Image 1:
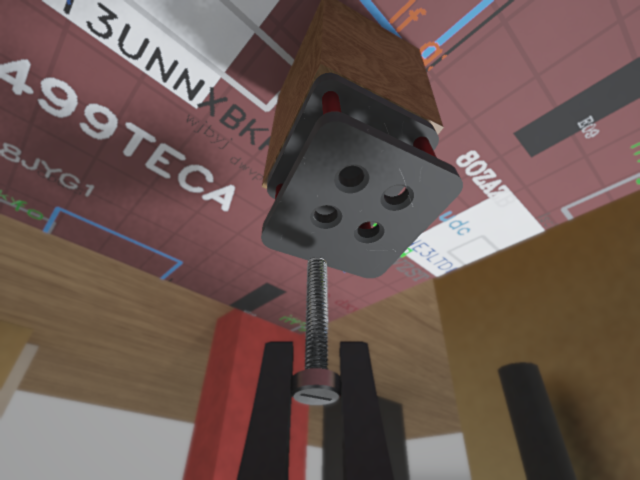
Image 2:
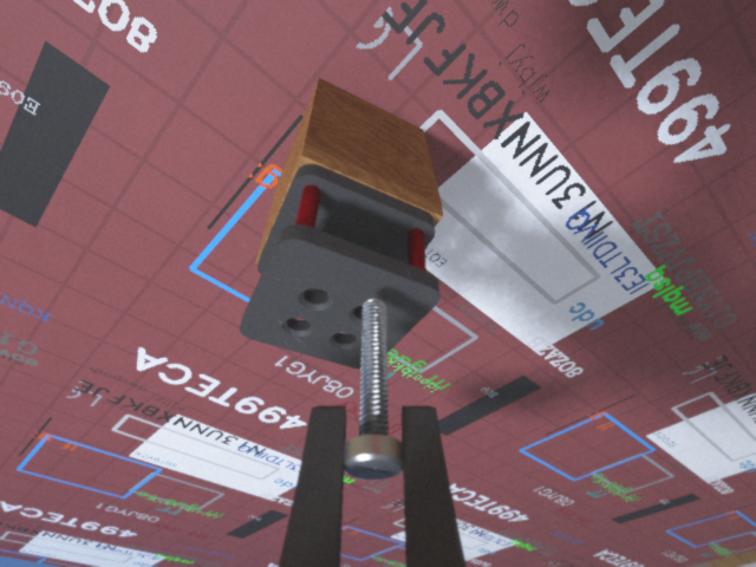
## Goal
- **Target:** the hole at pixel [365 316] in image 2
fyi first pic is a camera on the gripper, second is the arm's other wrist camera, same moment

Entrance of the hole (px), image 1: (326, 217)
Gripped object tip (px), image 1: (317, 262)
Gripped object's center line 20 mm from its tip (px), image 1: (316, 321)
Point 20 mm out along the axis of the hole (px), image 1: (329, 270)
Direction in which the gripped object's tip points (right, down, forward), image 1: [0.00, -0.73, 0.68]
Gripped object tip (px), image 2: (374, 306)
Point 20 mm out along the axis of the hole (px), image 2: (361, 381)
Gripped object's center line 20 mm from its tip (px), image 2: (374, 378)
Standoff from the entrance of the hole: 0.62 cm
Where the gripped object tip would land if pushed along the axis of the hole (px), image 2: (375, 286)
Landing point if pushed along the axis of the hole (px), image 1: (316, 247)
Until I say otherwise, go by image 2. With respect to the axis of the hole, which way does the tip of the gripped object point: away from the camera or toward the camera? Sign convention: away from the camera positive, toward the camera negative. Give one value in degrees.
2.3
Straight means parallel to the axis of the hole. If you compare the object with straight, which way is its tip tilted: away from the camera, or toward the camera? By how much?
Away from the camera, 2.3 degrees
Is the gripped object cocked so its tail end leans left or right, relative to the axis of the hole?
Right
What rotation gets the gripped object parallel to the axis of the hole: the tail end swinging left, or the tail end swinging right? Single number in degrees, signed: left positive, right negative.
1.8
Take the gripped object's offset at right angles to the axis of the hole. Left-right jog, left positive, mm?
2.2 mm
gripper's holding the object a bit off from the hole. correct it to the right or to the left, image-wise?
to the left
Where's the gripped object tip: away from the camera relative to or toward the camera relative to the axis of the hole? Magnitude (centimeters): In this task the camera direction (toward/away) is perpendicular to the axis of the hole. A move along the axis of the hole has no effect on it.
1.27 cm toward
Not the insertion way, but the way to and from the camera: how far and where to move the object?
12.7 mm farther from the camera
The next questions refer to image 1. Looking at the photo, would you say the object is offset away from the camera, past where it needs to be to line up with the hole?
Yes
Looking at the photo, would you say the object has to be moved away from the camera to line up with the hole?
No
